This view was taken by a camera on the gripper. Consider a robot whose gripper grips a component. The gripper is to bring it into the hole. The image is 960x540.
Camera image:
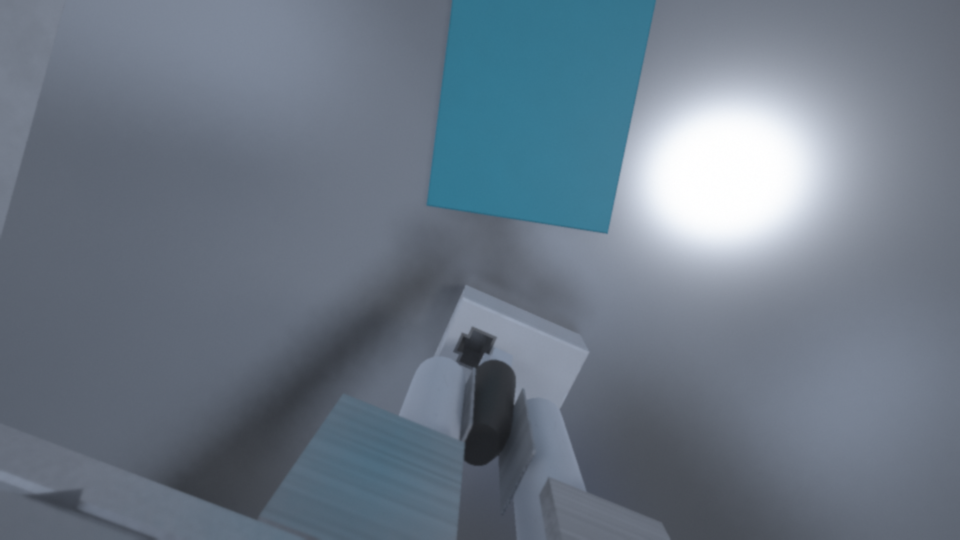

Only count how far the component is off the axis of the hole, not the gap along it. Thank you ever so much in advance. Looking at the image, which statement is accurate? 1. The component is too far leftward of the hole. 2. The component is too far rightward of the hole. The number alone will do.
2

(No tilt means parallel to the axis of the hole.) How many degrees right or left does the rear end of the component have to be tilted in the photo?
5° right.

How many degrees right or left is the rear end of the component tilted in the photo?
5° left.

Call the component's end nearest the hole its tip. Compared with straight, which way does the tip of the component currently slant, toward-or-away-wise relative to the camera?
Away from the camera

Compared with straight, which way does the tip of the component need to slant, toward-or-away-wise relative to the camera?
Toward the camera

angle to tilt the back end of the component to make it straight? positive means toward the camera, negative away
-2°

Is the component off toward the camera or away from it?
away
